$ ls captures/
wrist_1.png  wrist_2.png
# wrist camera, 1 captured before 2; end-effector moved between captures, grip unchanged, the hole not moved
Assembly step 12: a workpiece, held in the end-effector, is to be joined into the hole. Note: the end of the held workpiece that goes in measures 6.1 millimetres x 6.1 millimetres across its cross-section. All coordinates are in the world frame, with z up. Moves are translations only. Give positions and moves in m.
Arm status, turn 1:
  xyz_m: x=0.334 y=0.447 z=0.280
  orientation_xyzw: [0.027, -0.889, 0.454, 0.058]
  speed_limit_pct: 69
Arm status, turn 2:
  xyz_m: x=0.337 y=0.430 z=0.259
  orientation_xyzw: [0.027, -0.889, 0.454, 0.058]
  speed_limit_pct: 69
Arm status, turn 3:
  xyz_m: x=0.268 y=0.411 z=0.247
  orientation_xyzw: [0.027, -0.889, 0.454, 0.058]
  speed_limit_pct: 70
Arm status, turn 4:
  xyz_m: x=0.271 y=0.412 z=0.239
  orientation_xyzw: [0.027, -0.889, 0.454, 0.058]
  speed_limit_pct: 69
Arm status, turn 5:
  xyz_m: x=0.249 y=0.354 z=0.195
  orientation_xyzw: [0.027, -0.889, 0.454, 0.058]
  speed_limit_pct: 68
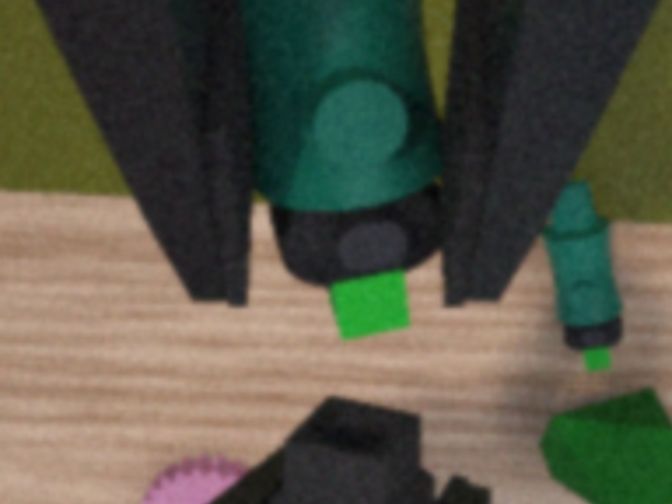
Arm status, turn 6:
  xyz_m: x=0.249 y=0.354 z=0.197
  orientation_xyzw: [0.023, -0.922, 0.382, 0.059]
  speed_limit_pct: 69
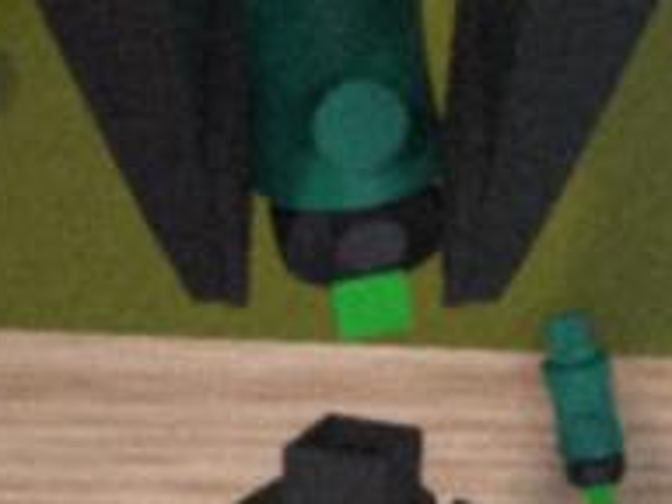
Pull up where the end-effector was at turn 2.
x=0.337 y=0.430 z=0.259
